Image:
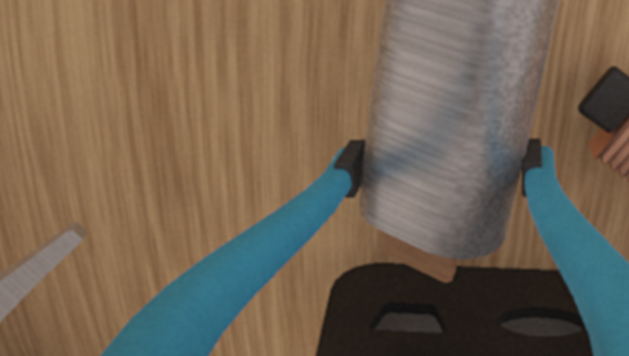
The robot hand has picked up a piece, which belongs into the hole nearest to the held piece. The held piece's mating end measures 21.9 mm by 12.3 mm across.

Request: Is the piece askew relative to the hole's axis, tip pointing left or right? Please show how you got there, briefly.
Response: Tip at [425, 258]
50 mm back along its center line: [455, 82]
If it were straight, that would be at [433, 82]
The difference has a component of 21.7 px right
At about 4.26 px/mm, that's 21.7 / 4.26 = 5.1 mm
Its tail end leans asin(5.1 / 50) = 6° that way, so its tip points left
Answer: left
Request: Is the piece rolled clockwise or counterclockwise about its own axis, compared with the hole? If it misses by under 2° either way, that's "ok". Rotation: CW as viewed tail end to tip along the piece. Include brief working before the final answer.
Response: Across its tip, its midline runs from [394, 243] to [458, 273]
Matched to the hole, that would run from [387, 253] to [463, 263]
So it's rolled about 31° clockwise
Answer: clockwise
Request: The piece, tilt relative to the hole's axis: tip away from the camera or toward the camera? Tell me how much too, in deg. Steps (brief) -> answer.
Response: If it were straight, the piece would be seen about 55° from end-on
It's seen about 57° from end-on
Its tail end leans 57 - 55 = 2° away from the camera, so its tip points toward the camera
Answer: 2° toward
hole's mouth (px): [409, 316]
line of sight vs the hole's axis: 50°
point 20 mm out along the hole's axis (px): [409, 259]
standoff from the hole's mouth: 20.7 mm
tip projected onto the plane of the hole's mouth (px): [424, 317]
